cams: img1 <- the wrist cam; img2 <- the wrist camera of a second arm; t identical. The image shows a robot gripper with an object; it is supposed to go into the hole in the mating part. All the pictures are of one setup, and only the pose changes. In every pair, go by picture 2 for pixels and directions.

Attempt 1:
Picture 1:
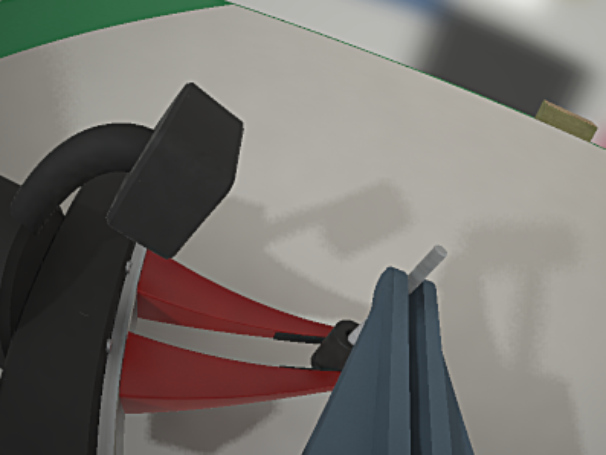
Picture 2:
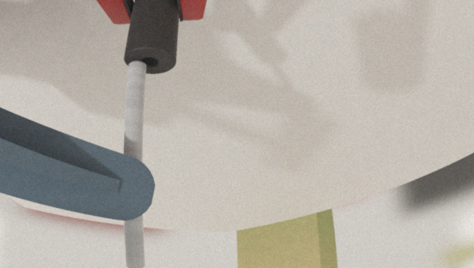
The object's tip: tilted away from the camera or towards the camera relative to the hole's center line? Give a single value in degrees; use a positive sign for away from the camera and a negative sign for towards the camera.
-5

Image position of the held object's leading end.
(137, 63)

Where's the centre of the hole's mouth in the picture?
(149, 62)

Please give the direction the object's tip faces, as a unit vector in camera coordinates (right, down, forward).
[-0.02, -0.98, 0.21]

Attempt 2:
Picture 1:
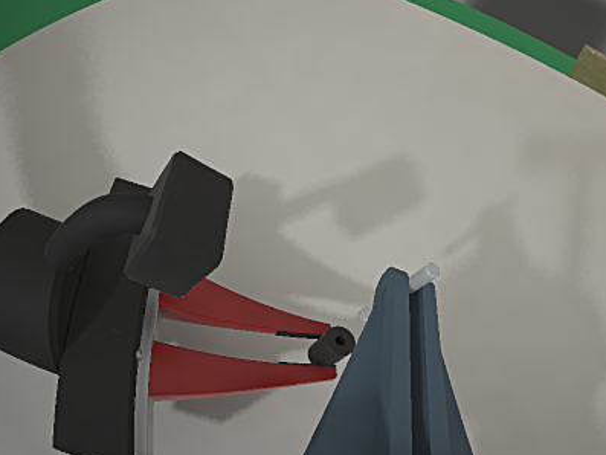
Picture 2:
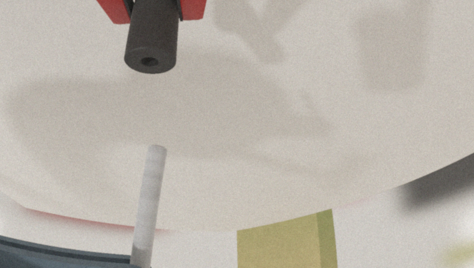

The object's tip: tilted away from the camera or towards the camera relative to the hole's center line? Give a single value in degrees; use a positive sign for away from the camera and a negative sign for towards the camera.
1

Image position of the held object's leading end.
(158, 146)

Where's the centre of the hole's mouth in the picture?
(149, 62)

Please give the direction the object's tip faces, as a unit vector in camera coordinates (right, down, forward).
[0.12, -0.93, 0.35]
